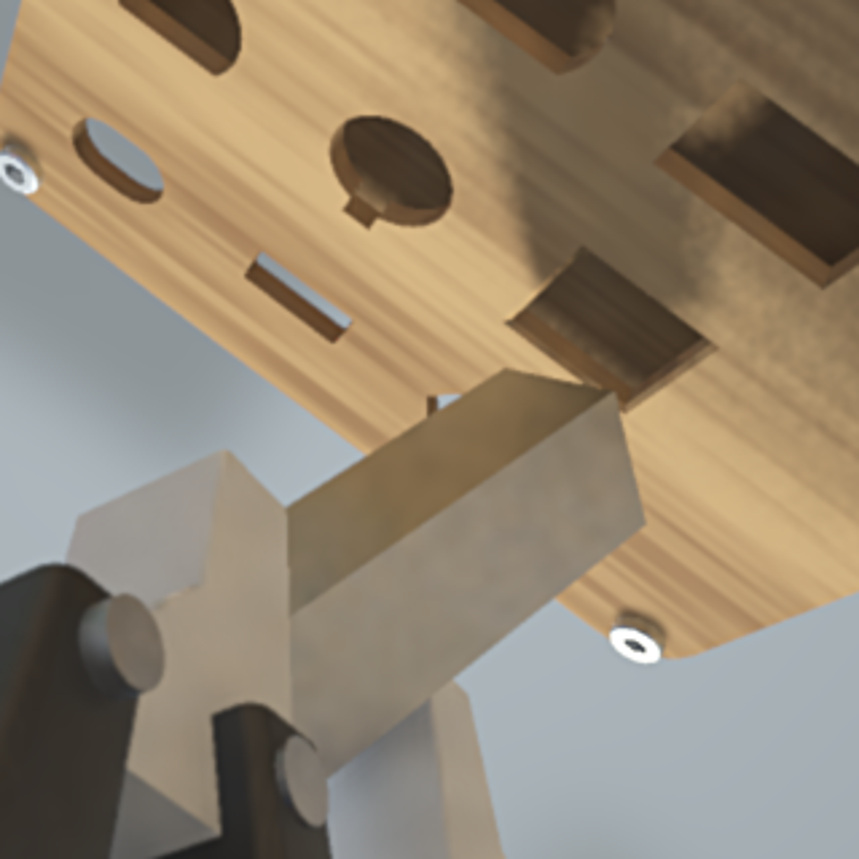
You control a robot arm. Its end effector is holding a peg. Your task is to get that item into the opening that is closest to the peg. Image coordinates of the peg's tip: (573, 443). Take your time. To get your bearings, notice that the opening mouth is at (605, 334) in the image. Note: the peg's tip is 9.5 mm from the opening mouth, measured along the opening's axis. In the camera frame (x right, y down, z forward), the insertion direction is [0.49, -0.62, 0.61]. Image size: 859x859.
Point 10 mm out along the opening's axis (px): (566, 410)
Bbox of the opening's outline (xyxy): [508, 252, 711, 409]
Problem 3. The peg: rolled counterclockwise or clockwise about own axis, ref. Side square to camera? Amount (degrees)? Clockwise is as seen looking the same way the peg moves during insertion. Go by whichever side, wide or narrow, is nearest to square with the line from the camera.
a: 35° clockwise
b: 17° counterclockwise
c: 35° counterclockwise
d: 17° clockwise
a
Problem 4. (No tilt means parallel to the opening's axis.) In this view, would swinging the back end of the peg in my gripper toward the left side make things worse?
Yes
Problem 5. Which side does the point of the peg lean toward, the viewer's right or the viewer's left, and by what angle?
The viewer's right, 22°
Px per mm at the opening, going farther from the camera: 7.2
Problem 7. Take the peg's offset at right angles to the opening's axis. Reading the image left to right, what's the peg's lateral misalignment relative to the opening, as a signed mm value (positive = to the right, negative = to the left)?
+1.8 mm
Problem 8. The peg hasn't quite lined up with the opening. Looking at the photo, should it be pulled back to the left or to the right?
It should be pulled back to the left.
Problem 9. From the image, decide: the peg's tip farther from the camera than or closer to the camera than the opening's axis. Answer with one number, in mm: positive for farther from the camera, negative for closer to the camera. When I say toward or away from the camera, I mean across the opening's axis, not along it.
4.5
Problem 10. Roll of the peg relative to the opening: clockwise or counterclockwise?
Clockwise
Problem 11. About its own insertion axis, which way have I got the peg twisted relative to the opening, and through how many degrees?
Clockwise, through 35 degrees.
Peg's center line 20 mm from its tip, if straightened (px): (484, 622)
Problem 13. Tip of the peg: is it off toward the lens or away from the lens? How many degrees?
Away from the lens, 3°
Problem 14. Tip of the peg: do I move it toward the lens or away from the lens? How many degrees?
Toward the lens, 3°
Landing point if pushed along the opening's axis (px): (609, 371)
